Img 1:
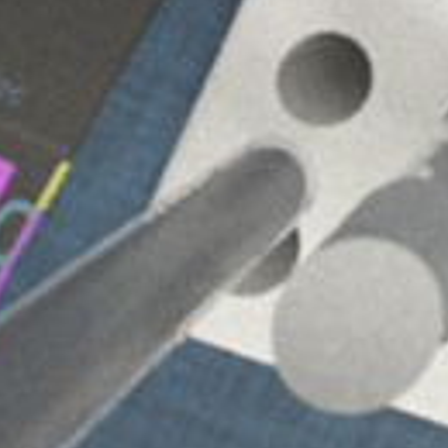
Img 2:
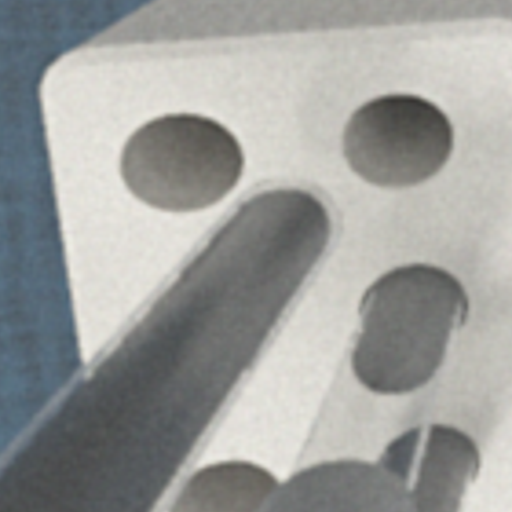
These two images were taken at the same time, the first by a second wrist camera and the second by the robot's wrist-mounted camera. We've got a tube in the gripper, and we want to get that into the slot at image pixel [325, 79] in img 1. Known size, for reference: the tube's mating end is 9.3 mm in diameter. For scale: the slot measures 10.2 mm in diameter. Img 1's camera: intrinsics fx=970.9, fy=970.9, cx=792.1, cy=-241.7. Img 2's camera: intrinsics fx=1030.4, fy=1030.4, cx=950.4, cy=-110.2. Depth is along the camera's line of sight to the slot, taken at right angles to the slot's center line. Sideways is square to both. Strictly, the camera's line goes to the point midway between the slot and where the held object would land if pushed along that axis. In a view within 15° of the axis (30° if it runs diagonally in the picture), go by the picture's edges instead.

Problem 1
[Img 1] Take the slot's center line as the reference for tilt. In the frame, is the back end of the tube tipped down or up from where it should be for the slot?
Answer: down
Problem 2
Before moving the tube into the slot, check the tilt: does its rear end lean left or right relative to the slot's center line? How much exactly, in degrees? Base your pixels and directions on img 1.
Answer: Left, 1°
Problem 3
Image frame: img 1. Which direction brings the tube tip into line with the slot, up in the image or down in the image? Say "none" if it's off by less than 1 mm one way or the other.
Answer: Up
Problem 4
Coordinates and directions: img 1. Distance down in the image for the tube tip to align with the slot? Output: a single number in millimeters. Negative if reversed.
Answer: -7.1
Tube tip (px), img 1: (272, 181)
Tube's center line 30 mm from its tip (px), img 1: (66, 353)
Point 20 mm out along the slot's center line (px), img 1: (241, 132)
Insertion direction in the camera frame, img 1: [-0.11, 0.09, 0.99]
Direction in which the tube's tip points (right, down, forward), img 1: [-0.08, 0.06, 0.99]
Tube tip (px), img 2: (288, 221)
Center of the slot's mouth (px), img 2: (398, 141)
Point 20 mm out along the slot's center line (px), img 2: (346, 239)
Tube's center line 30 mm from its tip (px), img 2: (109, 453)
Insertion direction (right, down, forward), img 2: [-0.29, -0.17, 0.94]
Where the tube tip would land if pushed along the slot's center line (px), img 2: (323, 168)
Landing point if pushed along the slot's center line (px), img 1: (316, 146)
